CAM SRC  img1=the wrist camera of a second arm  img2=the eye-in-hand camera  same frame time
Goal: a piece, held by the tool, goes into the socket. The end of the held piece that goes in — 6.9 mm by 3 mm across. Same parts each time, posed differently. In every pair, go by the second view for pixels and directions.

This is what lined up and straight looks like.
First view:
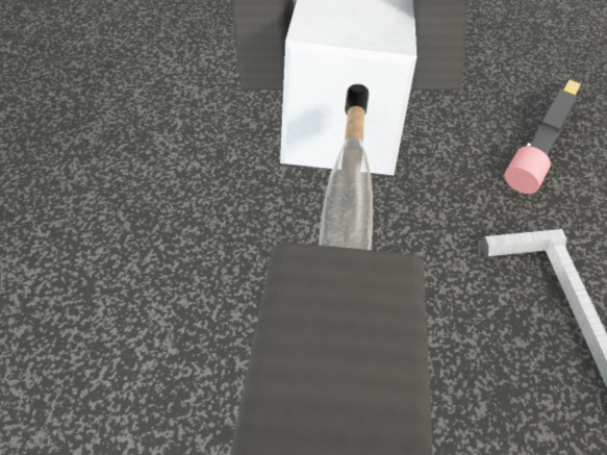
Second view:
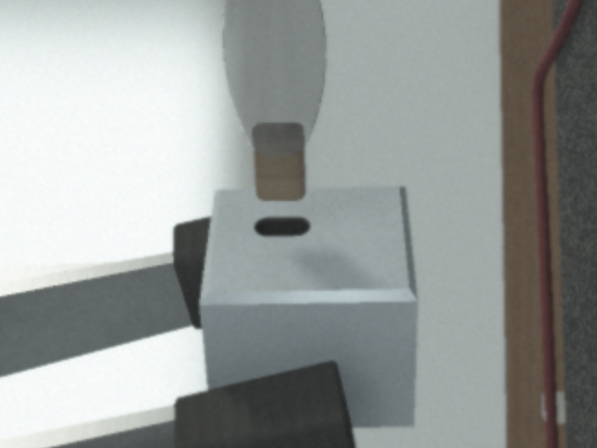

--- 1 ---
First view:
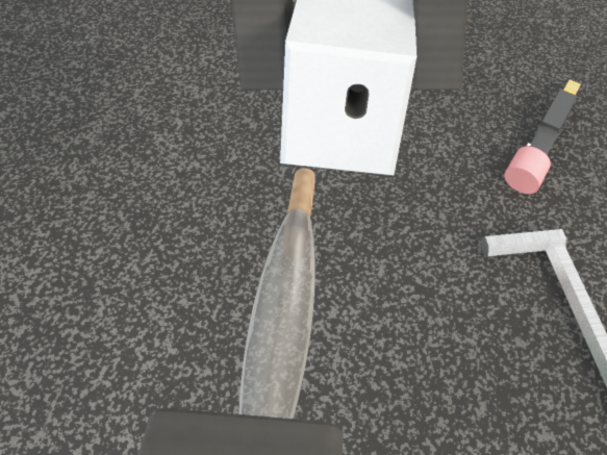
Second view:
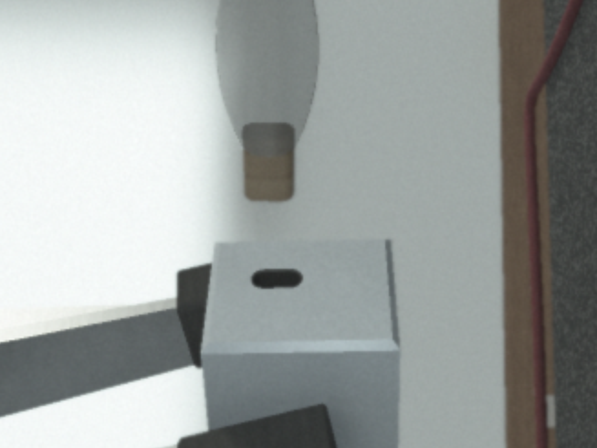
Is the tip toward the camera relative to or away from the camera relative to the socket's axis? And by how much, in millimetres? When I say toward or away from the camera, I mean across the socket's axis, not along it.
6.7 mm toward
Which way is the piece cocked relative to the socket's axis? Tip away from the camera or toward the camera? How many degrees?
0°
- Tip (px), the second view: (269, 194)

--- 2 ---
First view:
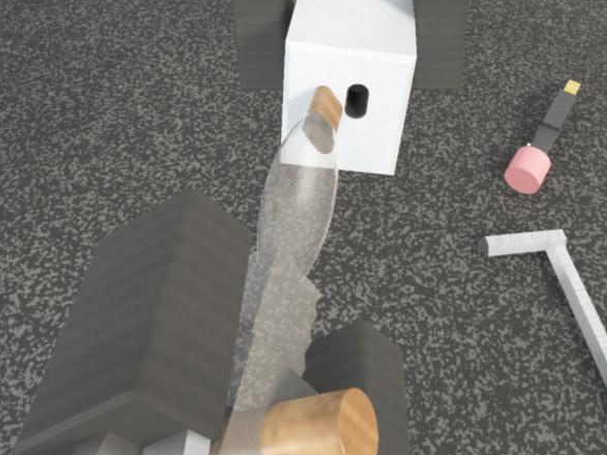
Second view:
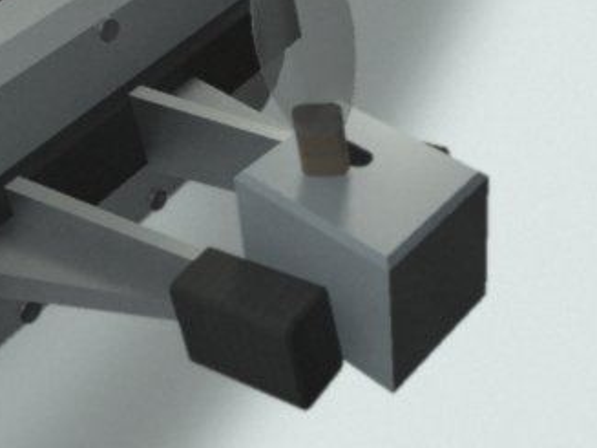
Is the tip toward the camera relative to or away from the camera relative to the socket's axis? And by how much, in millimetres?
3.5 mm toward
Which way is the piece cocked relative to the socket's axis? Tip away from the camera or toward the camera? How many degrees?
4° away
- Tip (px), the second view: (326, 168)

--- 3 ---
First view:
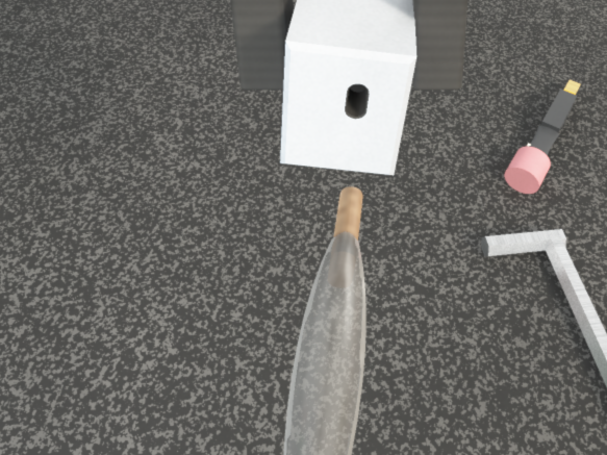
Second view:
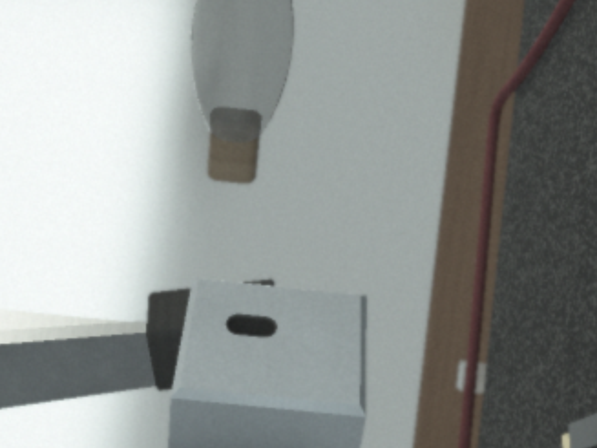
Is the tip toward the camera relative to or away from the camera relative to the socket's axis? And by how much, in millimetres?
0.2 mm away
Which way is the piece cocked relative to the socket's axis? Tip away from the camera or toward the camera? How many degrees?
2° away
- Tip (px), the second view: (231, 175)
